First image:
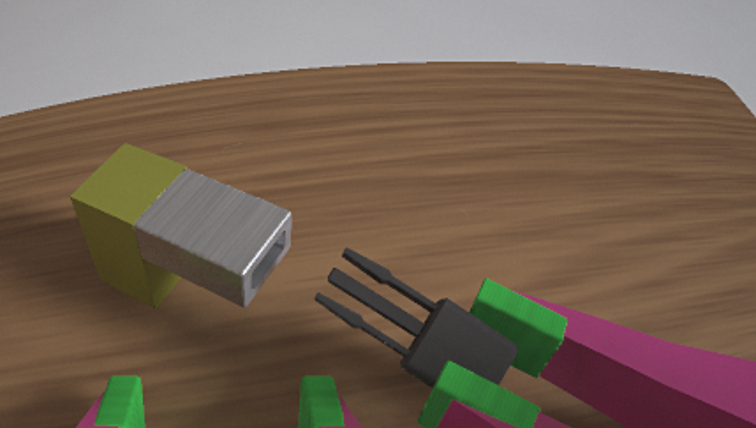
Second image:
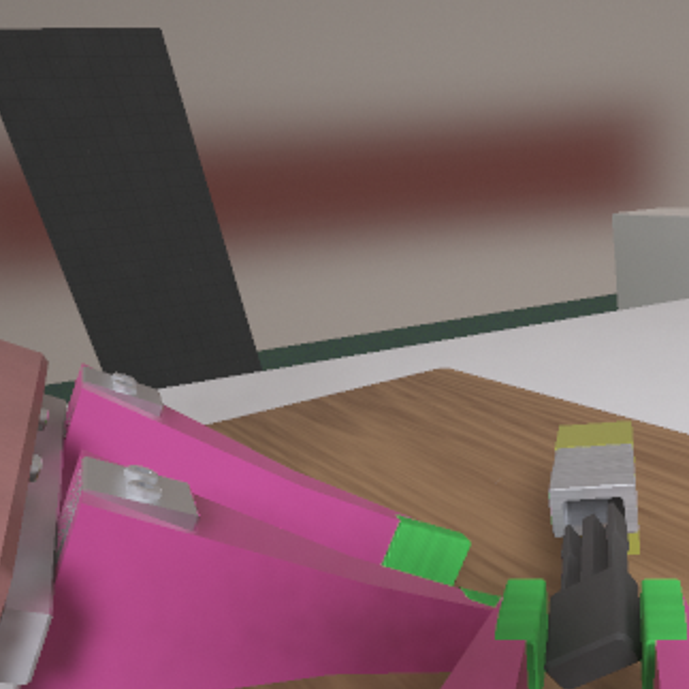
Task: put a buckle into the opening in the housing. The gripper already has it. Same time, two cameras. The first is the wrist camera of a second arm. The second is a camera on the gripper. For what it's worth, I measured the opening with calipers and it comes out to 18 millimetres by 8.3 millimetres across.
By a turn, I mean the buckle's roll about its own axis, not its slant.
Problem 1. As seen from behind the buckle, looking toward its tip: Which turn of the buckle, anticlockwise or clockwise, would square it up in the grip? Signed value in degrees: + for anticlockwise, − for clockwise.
-31.2
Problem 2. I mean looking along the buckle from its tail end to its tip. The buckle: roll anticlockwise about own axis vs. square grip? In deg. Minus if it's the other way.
31.2
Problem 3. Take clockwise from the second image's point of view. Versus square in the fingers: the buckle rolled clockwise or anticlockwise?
Anticlockwise
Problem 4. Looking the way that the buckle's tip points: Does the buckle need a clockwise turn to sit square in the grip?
Yes
